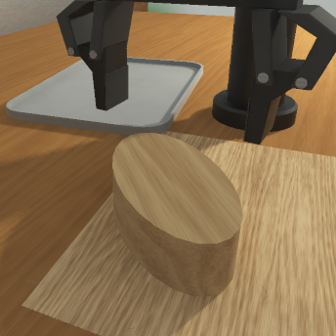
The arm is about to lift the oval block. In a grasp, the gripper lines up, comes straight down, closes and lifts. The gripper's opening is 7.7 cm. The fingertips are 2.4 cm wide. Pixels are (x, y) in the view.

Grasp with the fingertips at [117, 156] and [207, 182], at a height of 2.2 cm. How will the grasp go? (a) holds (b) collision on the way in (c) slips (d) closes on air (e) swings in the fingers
b
